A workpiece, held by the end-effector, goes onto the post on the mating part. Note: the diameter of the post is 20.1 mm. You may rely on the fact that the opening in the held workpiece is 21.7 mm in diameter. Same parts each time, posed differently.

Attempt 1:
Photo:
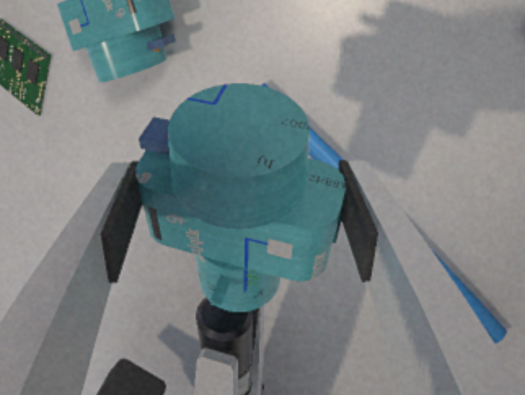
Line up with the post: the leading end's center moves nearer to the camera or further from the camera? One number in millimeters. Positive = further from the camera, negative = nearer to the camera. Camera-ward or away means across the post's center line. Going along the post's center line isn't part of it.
-2.0

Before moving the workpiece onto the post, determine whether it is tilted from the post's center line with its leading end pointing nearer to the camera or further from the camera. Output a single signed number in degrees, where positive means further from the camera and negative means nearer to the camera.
0

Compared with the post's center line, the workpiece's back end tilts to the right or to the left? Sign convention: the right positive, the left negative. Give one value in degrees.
0
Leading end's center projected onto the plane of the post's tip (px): (239, 307)
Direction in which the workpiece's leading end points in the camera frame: [0.00, 0.68, 0.73]

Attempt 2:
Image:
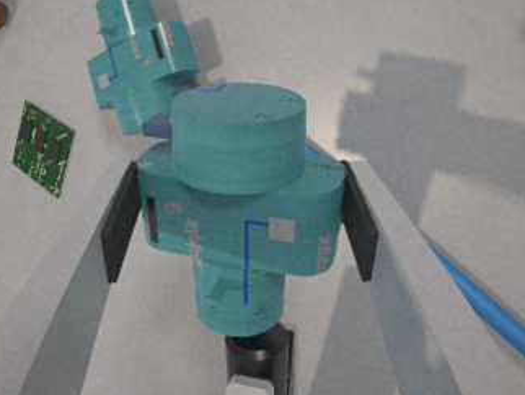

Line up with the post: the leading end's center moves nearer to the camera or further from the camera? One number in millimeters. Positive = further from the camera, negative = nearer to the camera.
0.2

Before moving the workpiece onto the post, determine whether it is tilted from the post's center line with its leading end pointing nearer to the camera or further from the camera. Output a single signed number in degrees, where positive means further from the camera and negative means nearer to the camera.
-1

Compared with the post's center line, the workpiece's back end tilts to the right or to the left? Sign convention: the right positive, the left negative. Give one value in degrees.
1
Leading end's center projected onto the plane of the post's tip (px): (240, 333)
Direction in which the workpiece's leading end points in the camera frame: [0.00, 0.90, 0.44]

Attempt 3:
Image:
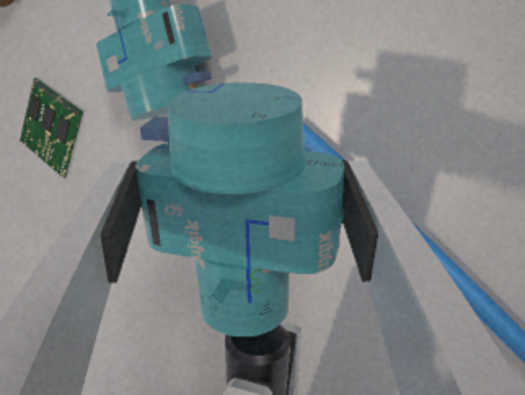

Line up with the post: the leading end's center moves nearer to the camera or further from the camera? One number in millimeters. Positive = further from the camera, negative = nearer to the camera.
-3.4

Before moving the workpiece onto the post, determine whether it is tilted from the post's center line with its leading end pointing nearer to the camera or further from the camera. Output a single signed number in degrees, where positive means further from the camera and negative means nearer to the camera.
-4

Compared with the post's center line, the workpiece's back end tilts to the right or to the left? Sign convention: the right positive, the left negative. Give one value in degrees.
-2
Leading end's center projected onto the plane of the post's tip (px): (244, 327)
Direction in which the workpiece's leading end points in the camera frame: [0.04, 0.90, 0.44]

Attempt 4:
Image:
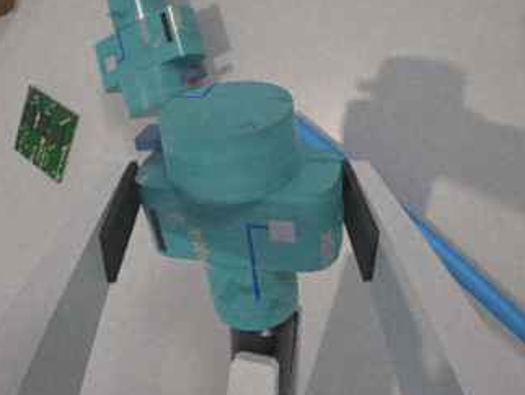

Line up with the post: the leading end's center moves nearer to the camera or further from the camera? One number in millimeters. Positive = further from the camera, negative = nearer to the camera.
0.5

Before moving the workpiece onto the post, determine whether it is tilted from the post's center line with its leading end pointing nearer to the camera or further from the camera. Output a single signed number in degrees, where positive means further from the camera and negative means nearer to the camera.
6

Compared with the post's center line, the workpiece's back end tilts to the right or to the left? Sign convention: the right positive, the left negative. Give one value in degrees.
-7
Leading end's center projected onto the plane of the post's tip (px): (255, 309)
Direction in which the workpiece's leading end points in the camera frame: [0.13, 0.84, 0.52]

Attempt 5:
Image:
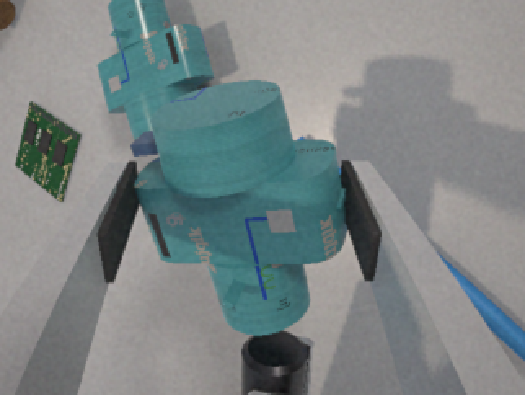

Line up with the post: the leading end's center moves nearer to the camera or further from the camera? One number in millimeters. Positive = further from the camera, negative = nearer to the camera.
-5.4

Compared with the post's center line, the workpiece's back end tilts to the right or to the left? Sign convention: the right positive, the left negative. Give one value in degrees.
-13
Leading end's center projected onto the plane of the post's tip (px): (265, 334)
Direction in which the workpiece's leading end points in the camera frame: [0.22, 0.88, 0.42]

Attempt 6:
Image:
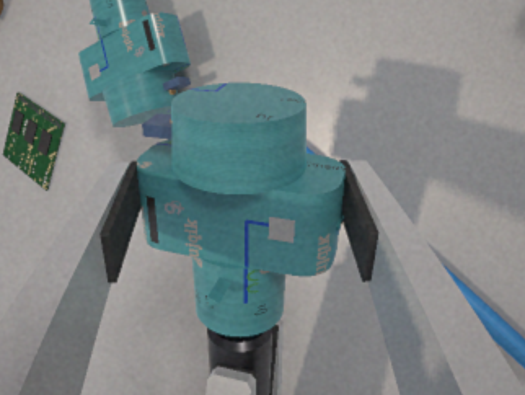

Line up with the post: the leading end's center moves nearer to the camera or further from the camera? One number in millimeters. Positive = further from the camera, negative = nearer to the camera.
0.0

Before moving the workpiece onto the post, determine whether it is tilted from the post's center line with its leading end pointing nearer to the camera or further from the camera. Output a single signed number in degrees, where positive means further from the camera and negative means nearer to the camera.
0

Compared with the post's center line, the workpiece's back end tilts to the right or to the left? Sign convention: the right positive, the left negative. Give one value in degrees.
0
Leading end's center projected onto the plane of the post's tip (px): (239, 324)
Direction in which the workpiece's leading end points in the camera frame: [0.00, 0.90, 0.44]

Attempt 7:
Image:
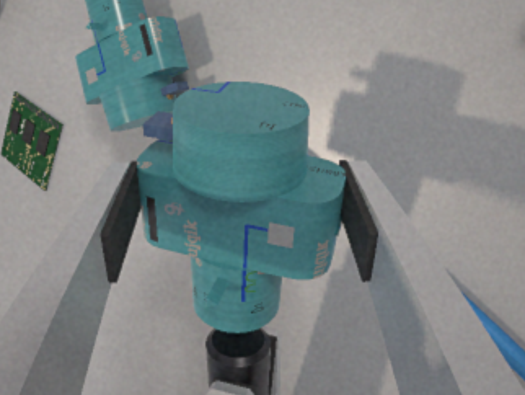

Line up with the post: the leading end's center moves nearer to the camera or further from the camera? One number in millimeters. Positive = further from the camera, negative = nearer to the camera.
-5.2

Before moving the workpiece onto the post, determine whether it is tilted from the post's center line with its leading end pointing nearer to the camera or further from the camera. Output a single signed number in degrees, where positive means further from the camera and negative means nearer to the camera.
2

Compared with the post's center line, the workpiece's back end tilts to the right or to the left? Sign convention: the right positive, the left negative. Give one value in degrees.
1
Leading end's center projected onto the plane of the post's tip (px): (236, 327)
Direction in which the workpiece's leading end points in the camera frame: [-0.02, 0.86, 0.50]

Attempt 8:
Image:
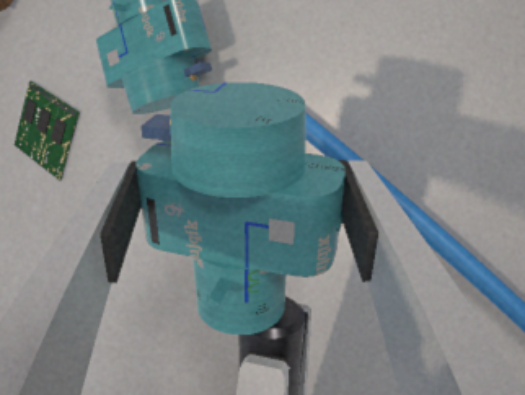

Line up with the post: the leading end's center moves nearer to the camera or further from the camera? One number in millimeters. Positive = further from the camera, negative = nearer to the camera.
-1.0

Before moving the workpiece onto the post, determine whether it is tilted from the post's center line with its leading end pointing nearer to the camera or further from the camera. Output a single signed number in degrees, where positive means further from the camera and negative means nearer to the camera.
1

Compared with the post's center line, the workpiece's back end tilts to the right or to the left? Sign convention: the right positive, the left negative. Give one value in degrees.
0
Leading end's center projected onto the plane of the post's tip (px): (240, 307)
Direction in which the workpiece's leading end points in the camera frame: [0.01, 0.88, 0.47]
